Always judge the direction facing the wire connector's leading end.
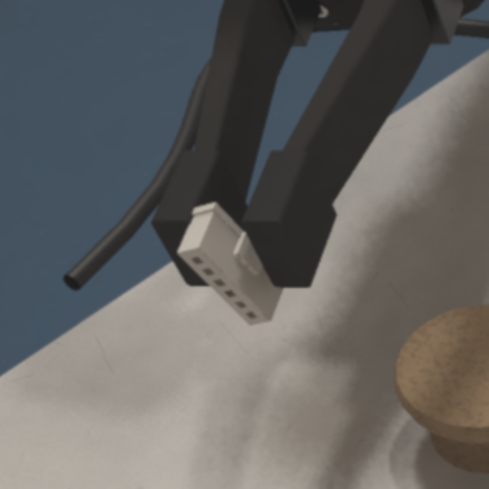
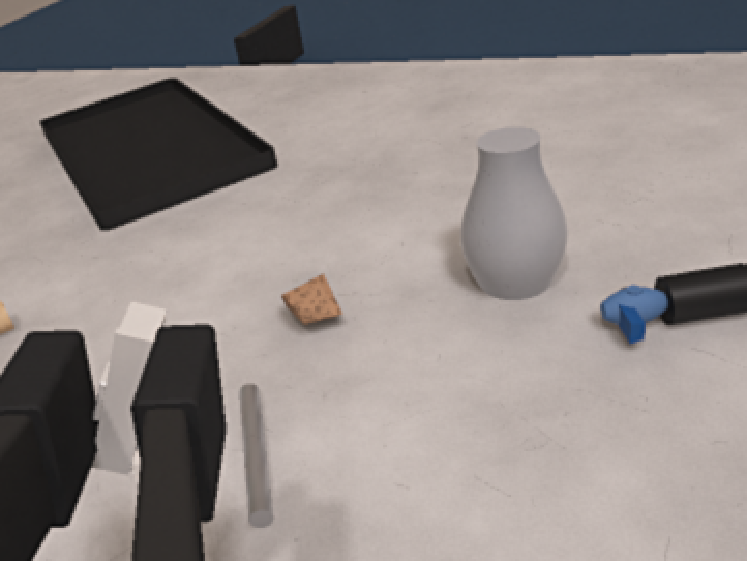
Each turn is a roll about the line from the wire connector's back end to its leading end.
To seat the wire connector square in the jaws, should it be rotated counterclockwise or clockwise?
clockwise
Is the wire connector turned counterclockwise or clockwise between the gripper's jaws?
counterclockwise
